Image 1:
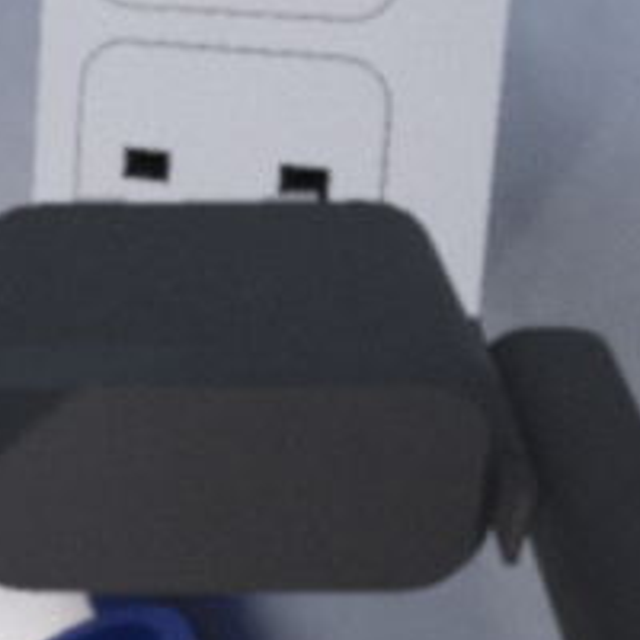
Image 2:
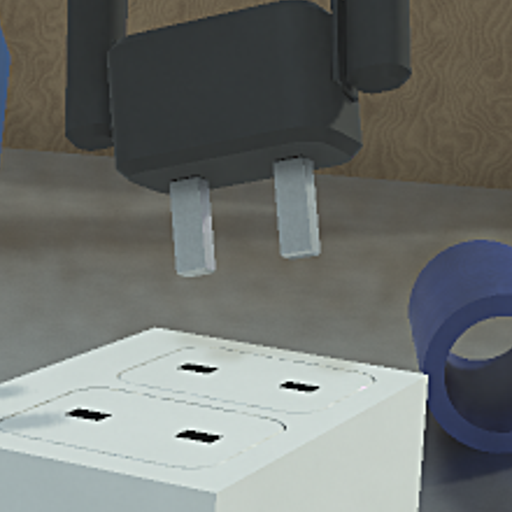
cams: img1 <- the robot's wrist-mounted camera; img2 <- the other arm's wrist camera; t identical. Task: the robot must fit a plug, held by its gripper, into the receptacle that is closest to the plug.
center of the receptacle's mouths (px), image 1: (223, 173)
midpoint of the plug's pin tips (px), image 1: (193, 208)
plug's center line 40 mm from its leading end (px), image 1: (211, 449)
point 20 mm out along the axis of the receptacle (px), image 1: (186, 201)
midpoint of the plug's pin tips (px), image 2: (247, 265)
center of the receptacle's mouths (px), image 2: (248, 377)
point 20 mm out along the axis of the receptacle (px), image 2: (252, 275)
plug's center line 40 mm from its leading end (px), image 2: (230, 58)
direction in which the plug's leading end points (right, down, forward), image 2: [0.09, 0.99, -0.08]
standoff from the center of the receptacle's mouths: 21.6 mm
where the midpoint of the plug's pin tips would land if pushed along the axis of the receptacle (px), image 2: (243, 376)
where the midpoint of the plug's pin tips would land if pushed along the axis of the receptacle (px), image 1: (232, 176)
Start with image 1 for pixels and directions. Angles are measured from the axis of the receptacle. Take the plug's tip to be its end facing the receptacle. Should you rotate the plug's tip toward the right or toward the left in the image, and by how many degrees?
Toward the right, 15.6°
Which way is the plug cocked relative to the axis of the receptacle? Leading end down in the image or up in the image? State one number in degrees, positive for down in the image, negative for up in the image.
-17.7
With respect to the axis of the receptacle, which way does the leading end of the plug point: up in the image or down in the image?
up
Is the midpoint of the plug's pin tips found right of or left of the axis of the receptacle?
right
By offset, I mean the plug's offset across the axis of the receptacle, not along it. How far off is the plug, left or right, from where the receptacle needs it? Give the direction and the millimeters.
1.2 mm right
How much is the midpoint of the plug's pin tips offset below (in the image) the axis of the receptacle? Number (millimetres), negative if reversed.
0.4
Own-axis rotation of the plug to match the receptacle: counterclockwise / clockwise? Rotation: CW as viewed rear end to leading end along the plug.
clockwise
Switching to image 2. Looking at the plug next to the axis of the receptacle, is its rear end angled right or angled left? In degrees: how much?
left, 7.1°
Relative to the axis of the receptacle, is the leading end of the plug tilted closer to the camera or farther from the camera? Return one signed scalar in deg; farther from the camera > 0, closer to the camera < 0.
-23.0
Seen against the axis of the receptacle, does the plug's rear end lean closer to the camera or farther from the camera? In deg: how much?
farther, 23.0°
